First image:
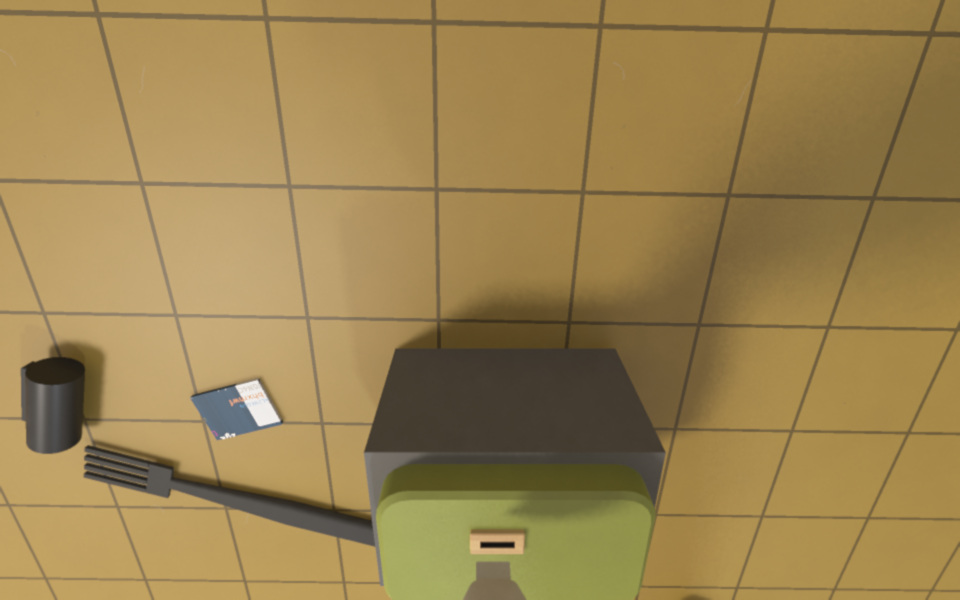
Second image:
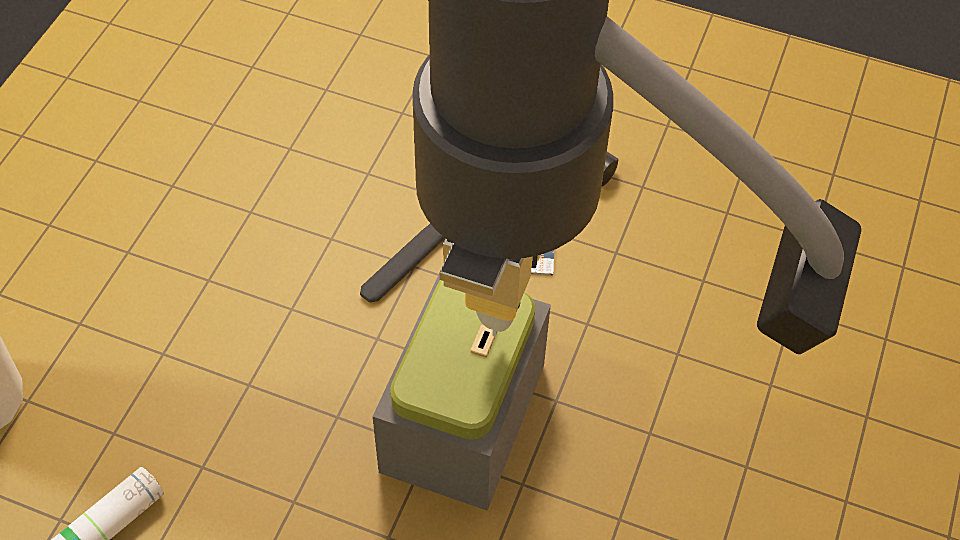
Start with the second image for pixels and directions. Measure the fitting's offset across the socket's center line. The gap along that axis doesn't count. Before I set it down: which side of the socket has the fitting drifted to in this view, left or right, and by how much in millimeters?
Right, 6 millimeters
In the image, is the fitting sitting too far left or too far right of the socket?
Right
